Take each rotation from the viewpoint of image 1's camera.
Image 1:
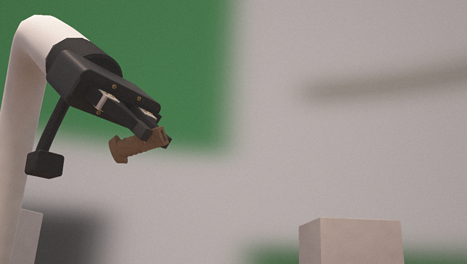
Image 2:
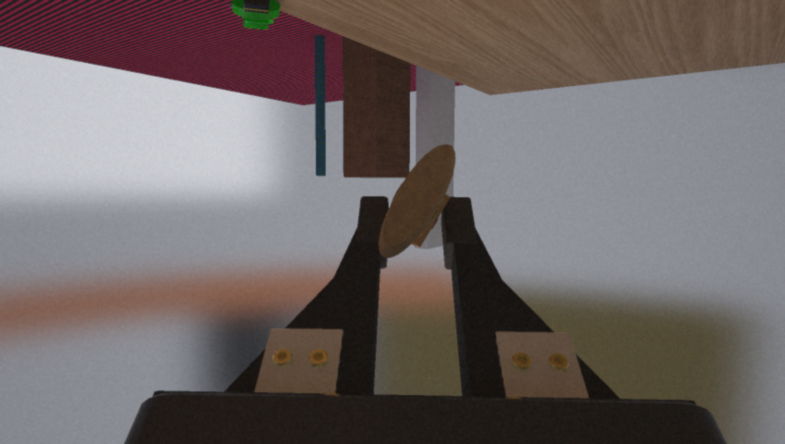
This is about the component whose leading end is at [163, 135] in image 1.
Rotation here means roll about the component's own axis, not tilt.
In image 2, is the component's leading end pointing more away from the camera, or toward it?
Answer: Away
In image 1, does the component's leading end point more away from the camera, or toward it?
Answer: Toward
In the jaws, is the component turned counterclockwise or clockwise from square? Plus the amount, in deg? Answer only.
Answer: Counterclockwise, 31°
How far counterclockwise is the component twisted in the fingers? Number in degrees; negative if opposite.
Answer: 31
